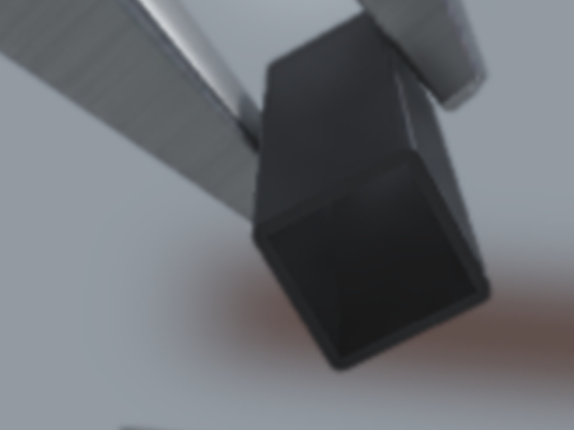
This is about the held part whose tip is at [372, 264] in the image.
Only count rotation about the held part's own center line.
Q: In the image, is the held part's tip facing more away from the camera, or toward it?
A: Toward
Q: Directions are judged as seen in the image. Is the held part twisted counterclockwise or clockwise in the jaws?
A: Clockwise
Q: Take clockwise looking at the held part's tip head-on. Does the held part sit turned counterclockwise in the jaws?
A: No
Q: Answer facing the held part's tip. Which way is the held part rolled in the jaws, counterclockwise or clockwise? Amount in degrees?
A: Clockwise, 11°
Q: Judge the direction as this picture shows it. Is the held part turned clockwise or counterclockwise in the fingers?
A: Clockwise
